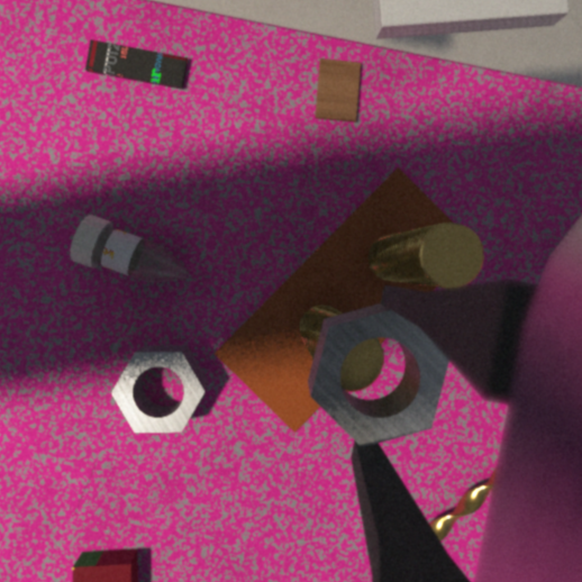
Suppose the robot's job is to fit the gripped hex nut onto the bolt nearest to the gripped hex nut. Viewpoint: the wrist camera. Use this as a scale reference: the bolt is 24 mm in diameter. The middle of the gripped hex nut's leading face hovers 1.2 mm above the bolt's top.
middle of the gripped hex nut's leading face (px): (369, 363)
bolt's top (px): (351, 359)
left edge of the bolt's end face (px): (320, 359)
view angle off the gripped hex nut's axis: 15°
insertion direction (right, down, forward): [-0.05, 0.01, 1.00]
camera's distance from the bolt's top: 18.4 cm
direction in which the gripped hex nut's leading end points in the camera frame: [0.00, 0.00, 1.00]
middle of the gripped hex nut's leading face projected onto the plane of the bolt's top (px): (368, 363)
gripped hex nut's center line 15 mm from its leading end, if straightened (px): (379, 373)
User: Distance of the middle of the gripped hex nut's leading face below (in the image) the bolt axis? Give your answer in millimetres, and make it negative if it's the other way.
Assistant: +1.4
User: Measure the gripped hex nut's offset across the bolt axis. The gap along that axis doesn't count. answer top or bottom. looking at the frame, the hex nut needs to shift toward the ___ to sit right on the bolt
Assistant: top
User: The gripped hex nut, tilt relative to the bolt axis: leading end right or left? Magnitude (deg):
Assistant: 3° right
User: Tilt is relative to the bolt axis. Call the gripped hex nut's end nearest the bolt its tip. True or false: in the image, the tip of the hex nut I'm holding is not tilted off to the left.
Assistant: True
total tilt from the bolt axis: 3°
